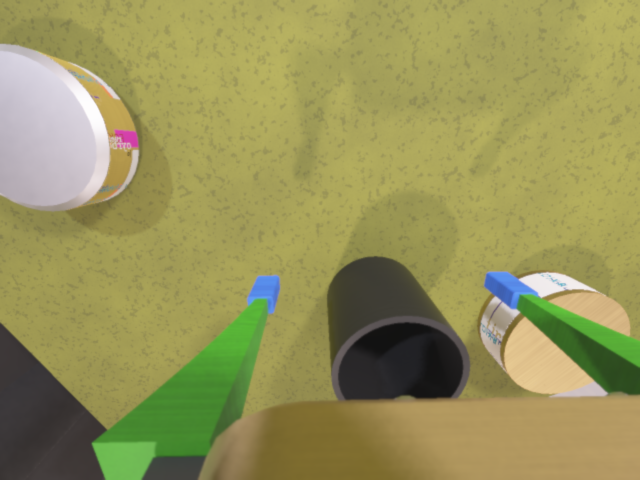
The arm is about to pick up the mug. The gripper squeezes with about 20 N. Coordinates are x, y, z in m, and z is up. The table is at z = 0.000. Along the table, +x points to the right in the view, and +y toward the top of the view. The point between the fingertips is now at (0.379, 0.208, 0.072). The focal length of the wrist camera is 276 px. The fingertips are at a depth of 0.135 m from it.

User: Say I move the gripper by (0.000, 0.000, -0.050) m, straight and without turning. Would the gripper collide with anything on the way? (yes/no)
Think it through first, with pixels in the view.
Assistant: Path of the gripper's tip: (382, 281) to (365, 246)
Height above the table: 0.072 m to 0.022 m
Nothing is in the way.
Answer: no

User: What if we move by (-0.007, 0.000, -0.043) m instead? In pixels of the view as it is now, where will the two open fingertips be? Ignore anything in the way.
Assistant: (278, 251) and (435, 249)

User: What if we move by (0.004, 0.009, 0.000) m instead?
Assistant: (286, 266) and (495, 263)

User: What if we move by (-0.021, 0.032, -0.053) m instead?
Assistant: (254, 198) and (412, 196)
